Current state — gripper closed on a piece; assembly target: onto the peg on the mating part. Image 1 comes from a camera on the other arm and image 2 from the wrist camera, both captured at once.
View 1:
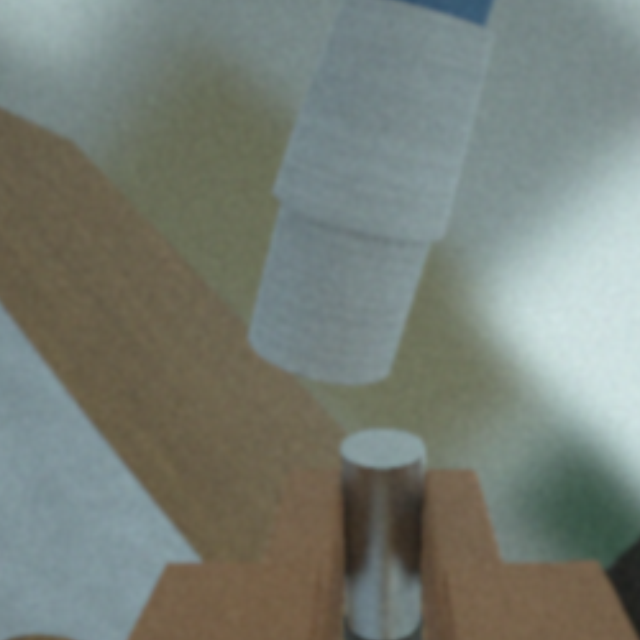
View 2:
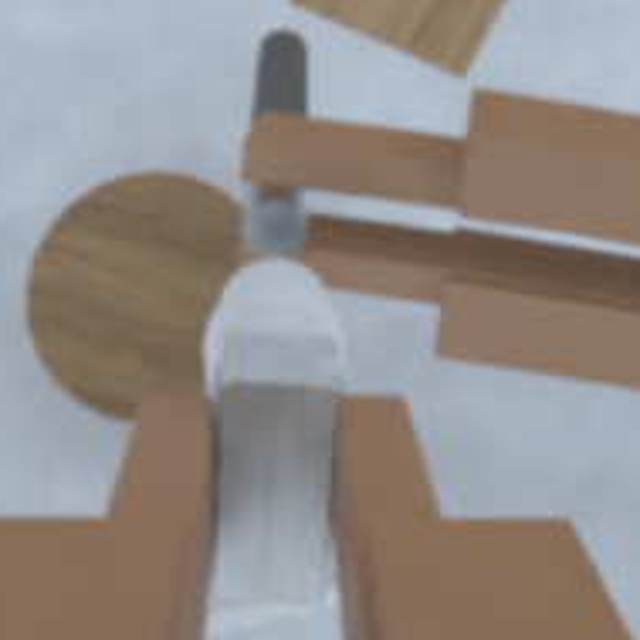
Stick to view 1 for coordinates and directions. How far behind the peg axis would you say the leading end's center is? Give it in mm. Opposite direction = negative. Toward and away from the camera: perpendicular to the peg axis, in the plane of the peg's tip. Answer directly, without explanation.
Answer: -1
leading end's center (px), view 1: (319, 352)
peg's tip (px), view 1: (382, 447)
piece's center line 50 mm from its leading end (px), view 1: (407, 51)
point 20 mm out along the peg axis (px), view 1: (382, 338)
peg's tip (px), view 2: (274, 231)
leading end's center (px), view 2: (274, 312)
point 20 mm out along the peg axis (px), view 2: (272, 274)
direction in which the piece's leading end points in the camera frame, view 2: [-0.02, -0.39, 0.92]
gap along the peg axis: 18 mm
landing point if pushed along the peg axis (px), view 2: (276, 271)
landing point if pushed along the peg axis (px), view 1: (322, 450)
